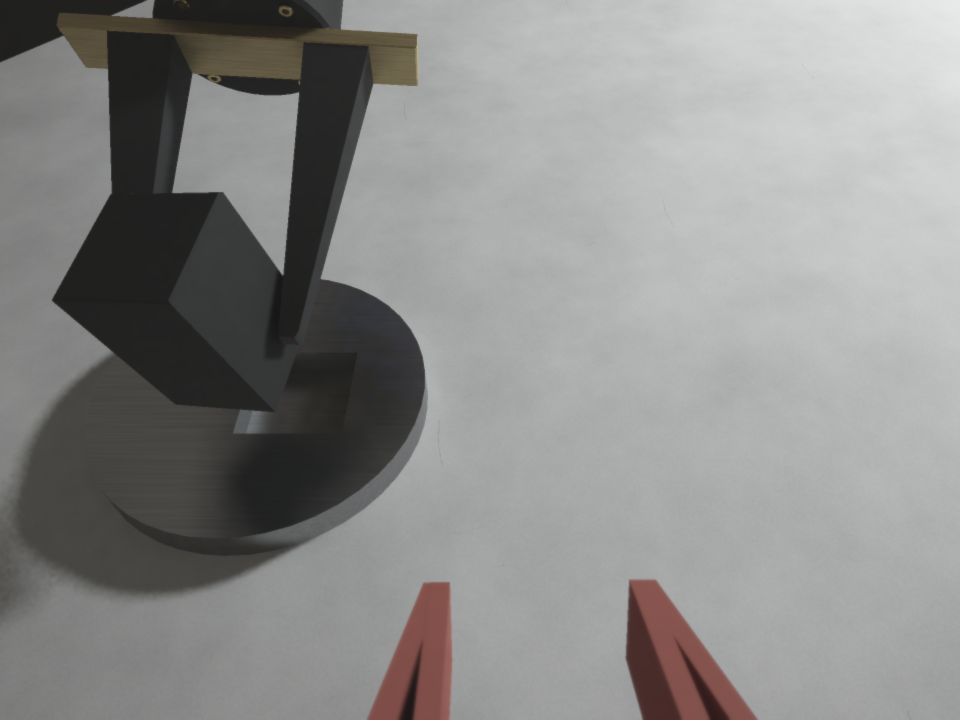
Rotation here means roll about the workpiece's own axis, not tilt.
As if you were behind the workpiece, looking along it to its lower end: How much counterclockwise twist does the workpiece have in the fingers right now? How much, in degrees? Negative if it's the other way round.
-10
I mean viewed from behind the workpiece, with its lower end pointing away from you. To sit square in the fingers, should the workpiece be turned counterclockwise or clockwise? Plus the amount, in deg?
10° counterclockwise
